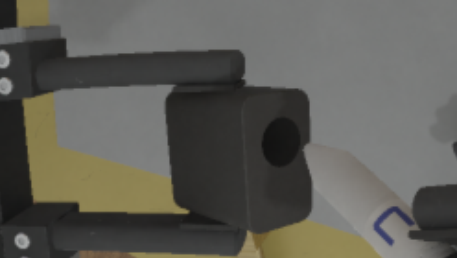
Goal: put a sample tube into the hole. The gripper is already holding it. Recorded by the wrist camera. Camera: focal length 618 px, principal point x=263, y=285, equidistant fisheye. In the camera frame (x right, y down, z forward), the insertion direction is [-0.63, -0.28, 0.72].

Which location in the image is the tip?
x=308, y=147
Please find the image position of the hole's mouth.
x=281, y=142
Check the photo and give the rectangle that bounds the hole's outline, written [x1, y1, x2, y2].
[261, 117, 300, 167]
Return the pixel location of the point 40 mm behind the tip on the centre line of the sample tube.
x=409, y=244
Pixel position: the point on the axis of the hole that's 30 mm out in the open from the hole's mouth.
x=364, y=156
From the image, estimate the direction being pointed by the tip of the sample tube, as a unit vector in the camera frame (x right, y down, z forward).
[-0.51, -0.65, 0.56]
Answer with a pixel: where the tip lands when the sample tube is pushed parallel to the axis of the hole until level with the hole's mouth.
x=279, y=142
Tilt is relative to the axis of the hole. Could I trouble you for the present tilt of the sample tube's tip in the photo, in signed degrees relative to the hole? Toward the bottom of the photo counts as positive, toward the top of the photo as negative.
-25°
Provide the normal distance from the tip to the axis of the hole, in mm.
0.9 mm
